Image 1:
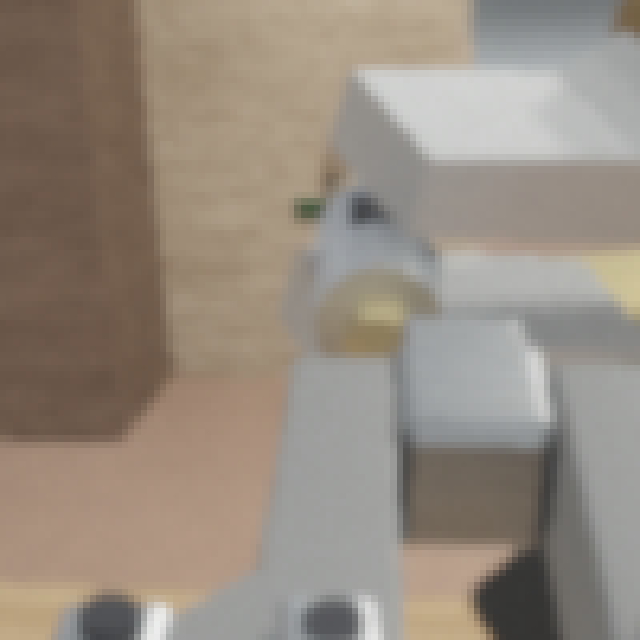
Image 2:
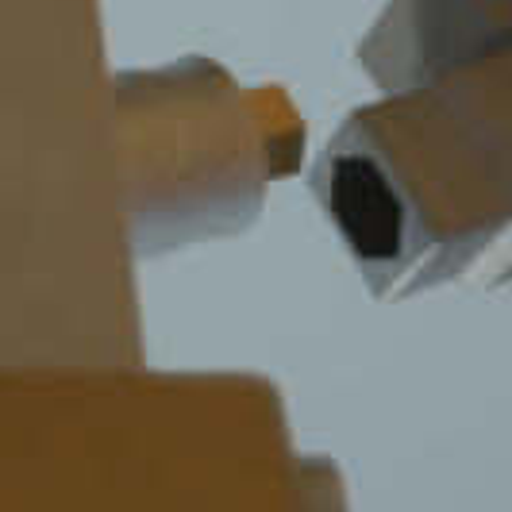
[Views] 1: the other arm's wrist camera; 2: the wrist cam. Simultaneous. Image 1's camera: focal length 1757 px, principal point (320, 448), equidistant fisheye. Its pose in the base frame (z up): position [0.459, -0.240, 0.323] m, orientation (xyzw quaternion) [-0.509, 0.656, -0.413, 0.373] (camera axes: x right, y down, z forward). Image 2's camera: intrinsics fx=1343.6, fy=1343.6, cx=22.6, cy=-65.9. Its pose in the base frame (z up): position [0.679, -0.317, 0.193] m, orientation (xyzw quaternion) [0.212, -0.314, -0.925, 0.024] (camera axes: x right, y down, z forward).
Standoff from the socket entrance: 4 mm
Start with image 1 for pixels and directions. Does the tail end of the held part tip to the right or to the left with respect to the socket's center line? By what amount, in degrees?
Left, 1°
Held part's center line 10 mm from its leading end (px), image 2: (164, 156)
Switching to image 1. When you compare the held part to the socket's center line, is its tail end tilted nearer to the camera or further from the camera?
Further
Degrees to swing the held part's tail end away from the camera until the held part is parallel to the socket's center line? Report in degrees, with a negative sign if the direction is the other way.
-4
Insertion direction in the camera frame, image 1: [-0.01, 0.51, -0.86]
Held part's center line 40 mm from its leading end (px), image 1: (371, 219)
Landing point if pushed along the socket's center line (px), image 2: (316, 117)
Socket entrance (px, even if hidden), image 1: (458, 363)
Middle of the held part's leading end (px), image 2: (276, 129)
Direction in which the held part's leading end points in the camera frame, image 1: [0.00, 0.45, -0.89]
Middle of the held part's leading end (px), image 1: (380, 350)
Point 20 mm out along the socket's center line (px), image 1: (447, 275)
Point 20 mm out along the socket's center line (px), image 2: (127, 286)
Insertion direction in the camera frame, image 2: [0.89, -0.18, 0.41]
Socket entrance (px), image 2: (365, 207)
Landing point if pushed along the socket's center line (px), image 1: (381, 368)
